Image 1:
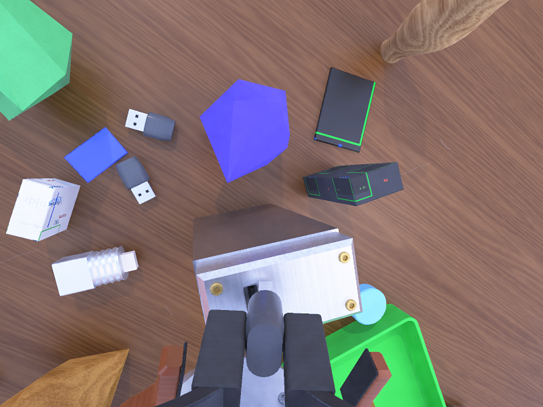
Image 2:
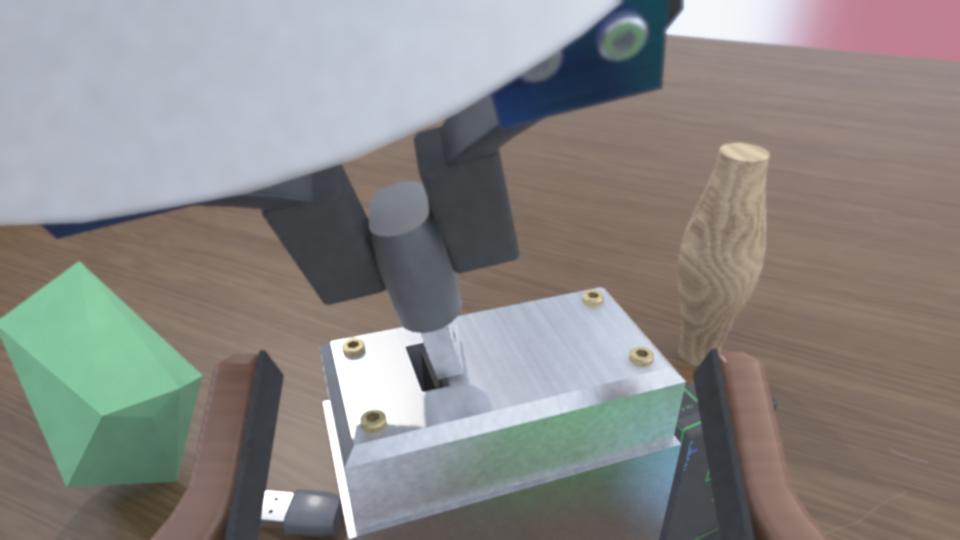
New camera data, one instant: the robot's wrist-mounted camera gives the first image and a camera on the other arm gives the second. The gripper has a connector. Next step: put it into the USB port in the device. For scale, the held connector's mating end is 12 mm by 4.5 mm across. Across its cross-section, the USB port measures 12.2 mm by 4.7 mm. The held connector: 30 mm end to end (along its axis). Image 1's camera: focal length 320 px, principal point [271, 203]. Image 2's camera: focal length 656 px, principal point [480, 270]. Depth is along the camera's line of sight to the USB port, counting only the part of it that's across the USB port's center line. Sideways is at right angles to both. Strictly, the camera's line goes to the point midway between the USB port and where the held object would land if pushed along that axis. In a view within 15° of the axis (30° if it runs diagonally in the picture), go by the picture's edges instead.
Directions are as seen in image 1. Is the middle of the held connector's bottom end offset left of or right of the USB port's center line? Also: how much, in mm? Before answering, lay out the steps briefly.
Tip at [264, 297], USB port at [252, 302]
Gap along the axis ≈ 1.0 mm
Pushed straight in, it lands at [264, 296]
Its miss has a component of 12.7 px right
Scale that way ≈ 3.0 px/mm
Offset = 12.7 / 3.0 = 4.2 mm
Answer: 4.2 mm right

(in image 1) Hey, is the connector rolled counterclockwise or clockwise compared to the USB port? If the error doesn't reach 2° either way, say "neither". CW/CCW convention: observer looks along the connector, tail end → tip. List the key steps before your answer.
Across its tip, its midline runs from [257, 297] to [271, 298]
Matched to the USB port, that would run from [258, 298] to [271, 296]
So it's rolled about 12° clockwise
Answer: Clockwise

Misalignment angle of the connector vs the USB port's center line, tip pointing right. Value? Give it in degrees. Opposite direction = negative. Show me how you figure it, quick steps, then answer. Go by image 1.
Tip at [264, 297]
20 mm back along its center line: [264, 329]
If it were straight, that would be at [280, 324]
The difference has a component of 16.1 px left
At about 3.69 px/mm, that's 16.1 / 3.69 = 4.4 mm
Its tail end leans asin(4.4 / 20) = 13° that way, so its tip points right
Answer: 13

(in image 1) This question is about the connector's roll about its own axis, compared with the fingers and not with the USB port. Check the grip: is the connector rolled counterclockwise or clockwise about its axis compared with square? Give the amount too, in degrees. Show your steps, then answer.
Across its tip, its midline runs from [257, 297] to [271, 298]
Square in the fingers, that would run from [257, 297] to [271, 298]
So it's rolled about 0°
Answer: 0°
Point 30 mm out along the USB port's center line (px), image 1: [274, 350]
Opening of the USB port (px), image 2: [426, 365]
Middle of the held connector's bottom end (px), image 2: [447, 352]
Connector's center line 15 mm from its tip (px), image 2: [425, 285]
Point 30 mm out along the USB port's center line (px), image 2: [416, 205]
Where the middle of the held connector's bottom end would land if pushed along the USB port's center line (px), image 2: [448, 356]
